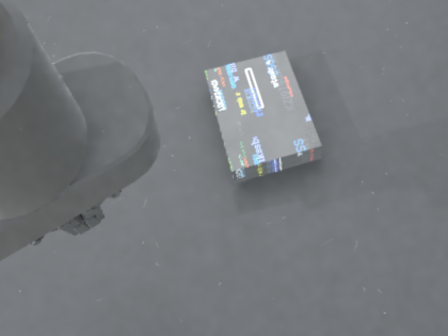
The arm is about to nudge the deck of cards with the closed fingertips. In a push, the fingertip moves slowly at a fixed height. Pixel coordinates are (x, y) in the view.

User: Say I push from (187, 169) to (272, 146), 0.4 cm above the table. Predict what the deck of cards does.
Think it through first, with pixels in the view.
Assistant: In the view, it goes mostly right.
The center of mass is at (261, 113).
The push's line passes below the center of mass.
Pushing right, below the center of mass, turns it counterclockwise.
Answer: It slides, and turns counterclockwise by about 40° (seen from above).
